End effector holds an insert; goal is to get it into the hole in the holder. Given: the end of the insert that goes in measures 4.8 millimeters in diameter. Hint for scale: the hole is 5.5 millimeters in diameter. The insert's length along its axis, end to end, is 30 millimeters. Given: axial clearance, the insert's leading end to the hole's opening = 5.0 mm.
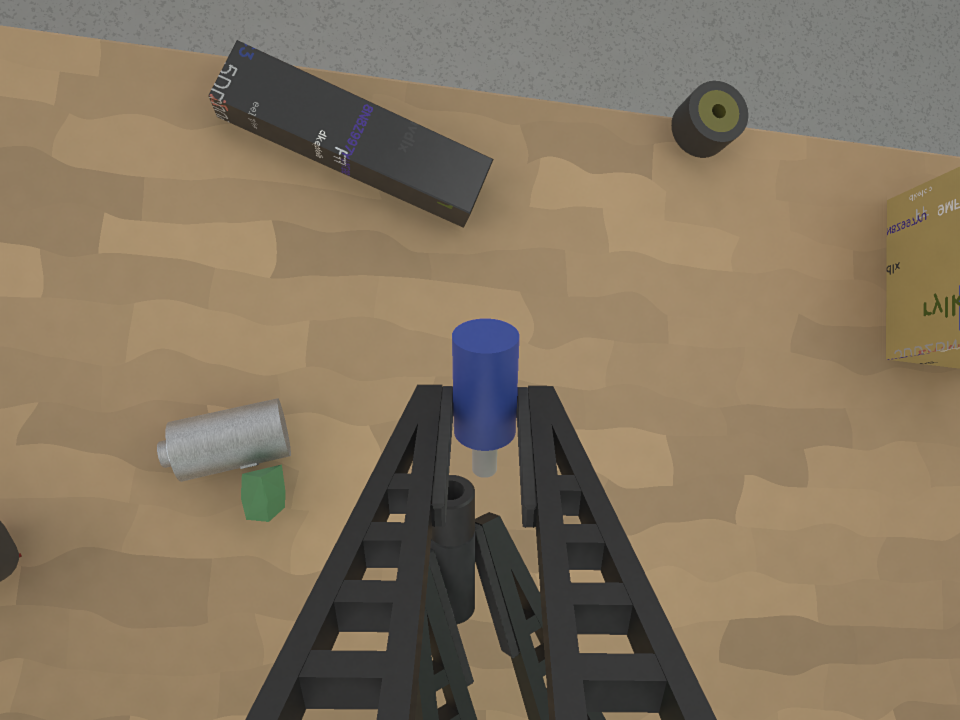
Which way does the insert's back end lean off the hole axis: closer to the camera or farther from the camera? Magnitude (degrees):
0.0°

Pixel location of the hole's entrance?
(450, 490)

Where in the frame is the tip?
(484, 469)

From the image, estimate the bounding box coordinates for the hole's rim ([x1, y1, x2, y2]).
[436, 480, 464, 500]

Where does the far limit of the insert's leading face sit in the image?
(484, 461)

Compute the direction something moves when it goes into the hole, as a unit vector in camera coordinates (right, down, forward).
[-0.01, 0.84, 0.55]

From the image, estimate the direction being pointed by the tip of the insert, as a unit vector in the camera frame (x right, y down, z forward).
[-0.01, 0.84, 0.55]

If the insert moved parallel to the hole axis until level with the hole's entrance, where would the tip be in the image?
(484, 489)
